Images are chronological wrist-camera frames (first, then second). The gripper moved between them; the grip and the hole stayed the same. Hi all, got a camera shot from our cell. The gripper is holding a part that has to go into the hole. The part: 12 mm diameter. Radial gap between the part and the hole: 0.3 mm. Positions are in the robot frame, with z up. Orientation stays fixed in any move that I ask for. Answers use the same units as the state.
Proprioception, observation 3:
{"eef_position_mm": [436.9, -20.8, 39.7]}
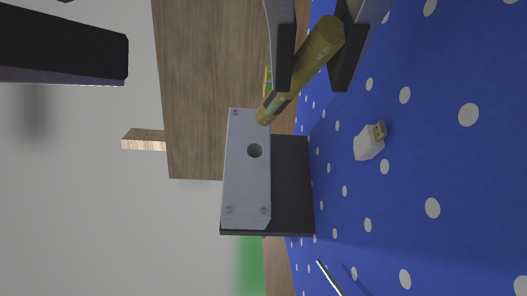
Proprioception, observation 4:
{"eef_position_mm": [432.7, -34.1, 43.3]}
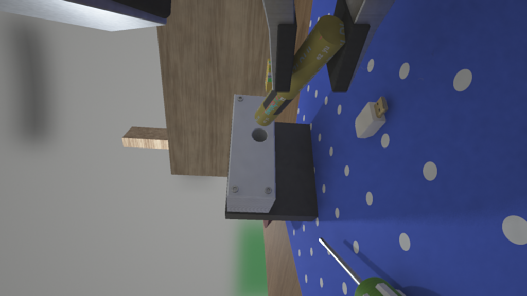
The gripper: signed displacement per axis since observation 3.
[-4.2, -13.3, 3.6]
